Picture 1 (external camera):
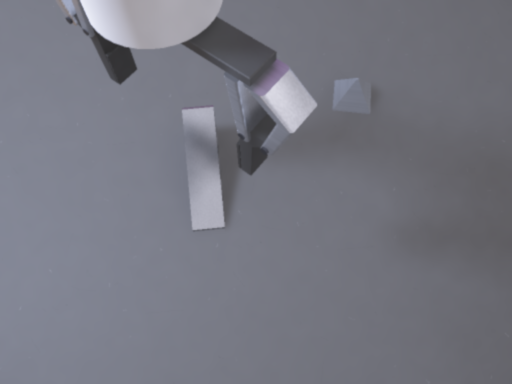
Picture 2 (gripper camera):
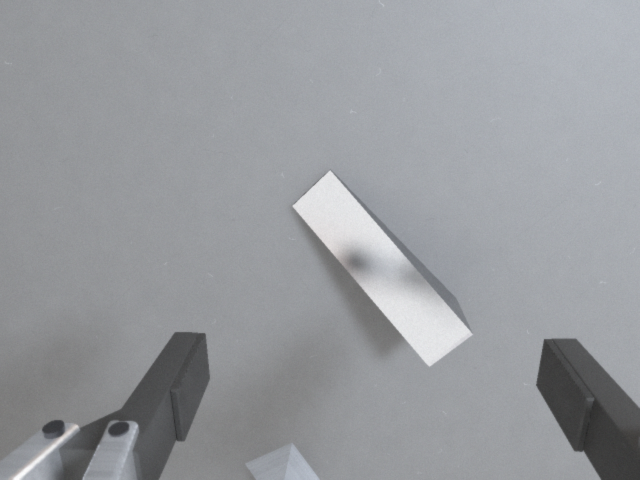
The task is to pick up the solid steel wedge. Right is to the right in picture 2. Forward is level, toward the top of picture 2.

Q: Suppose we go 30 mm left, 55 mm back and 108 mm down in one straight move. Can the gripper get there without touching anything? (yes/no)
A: no
